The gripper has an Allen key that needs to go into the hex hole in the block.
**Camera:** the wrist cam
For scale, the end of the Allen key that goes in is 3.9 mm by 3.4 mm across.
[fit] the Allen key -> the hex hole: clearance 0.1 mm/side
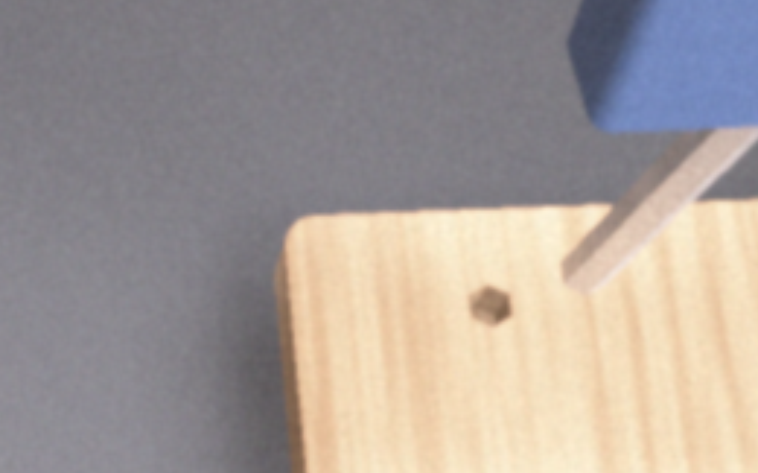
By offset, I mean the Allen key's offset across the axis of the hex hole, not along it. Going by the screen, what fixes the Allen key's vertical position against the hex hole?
Bring it higher

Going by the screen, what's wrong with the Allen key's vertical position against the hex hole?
It's low

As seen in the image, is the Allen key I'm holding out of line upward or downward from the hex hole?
downward

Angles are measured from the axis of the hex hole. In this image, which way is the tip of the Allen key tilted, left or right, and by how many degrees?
Left, 4.7 degrees

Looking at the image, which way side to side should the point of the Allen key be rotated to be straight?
Right

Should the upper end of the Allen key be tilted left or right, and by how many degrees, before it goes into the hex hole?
Left, 4.7 degrees

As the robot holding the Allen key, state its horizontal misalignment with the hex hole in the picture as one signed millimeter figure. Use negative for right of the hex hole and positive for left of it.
-2.7 mm

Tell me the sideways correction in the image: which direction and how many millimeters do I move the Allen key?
Left, 2.7 mm

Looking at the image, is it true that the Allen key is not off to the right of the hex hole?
No
